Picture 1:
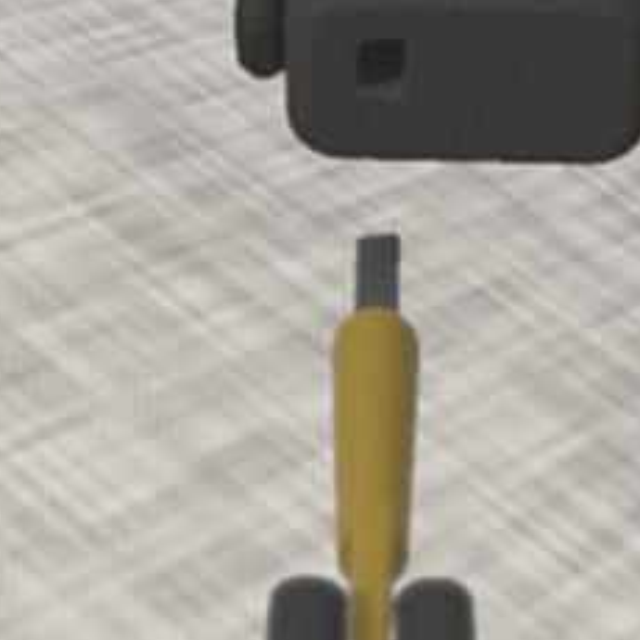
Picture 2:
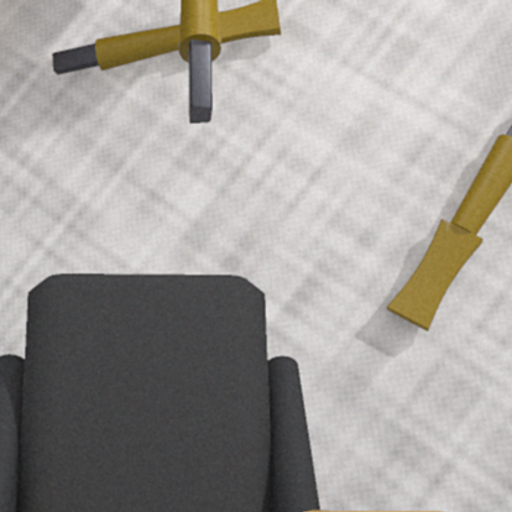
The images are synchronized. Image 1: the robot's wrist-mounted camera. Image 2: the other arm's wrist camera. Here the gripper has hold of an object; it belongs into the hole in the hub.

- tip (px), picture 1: [377, 258]
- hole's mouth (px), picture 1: [381, 67]
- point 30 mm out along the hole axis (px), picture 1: [377, 308]
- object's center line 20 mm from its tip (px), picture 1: [374, 452]
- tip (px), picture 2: [200, 115]
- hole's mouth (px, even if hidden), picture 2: [202, 290]
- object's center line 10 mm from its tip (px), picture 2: [199, 50]
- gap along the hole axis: 24.5 mm
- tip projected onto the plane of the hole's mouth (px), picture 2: [203, 290]
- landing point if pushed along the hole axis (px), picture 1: [380, 66]
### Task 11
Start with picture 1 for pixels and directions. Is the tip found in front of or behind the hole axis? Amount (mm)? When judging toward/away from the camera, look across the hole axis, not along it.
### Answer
0.1 mm in front
